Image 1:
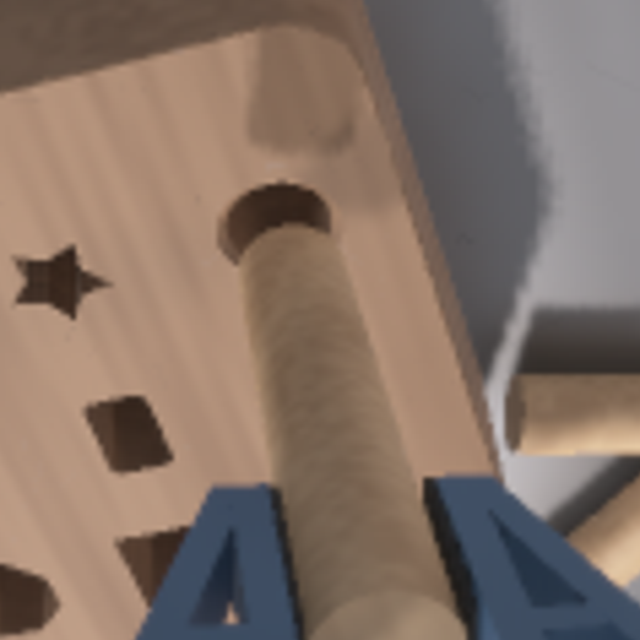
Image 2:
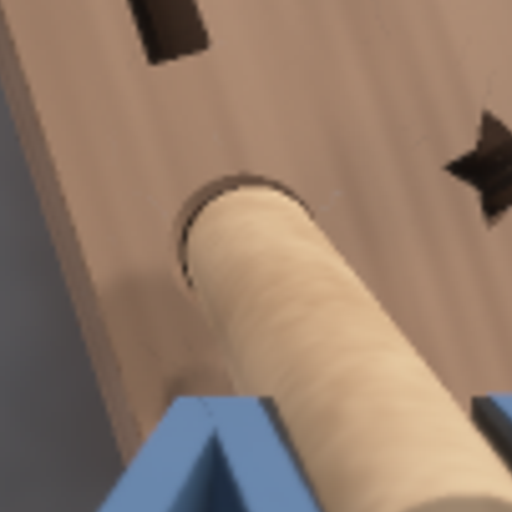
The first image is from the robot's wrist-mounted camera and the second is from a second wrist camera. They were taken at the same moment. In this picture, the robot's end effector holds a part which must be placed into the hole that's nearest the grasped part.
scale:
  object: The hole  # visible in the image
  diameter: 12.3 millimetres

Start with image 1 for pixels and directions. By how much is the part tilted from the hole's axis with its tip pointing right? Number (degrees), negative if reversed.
-3

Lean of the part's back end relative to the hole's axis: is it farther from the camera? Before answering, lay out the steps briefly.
If it were straight, the part would be seen about 41° from end-on
It's seen about 23° from end-on
Its back end leans 41 - 23 = 18° closer to the camera, so its tip points farther from the camera
Answer: no

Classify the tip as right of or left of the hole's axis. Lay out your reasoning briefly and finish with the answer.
Tip at (292, 274), hole at (279, 230)
Gap along the axis ≈ 9.6 mm
Pushed straight in, it lands at (286, 221)
Its miss has a component of 7.8 px right
Scale that way ≈ 8.72 px/mm
Offset = 7.8 / 8.72 = 0.9 mm
Answer: right
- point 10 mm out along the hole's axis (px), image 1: (285, 286)
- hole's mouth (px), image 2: (245, 250)
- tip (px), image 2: (252, 253)
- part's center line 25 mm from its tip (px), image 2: (293, 324)
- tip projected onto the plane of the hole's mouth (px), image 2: (238, 264)
